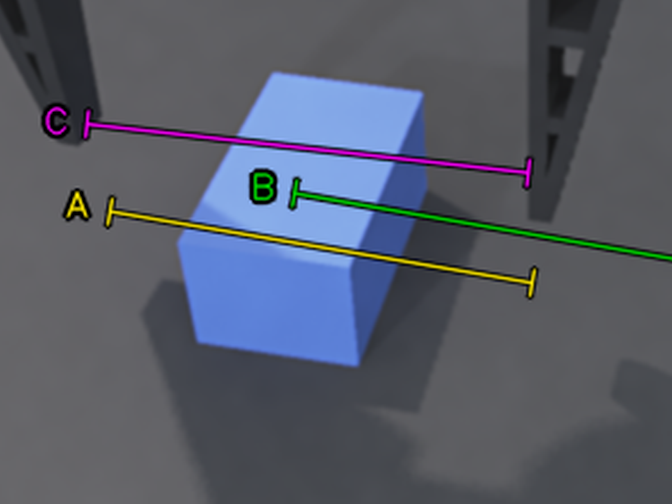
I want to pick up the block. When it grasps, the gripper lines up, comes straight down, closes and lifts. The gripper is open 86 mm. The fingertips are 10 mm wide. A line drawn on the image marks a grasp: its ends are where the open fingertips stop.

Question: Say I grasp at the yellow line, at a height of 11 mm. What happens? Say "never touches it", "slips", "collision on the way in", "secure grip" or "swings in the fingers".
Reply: secure grip
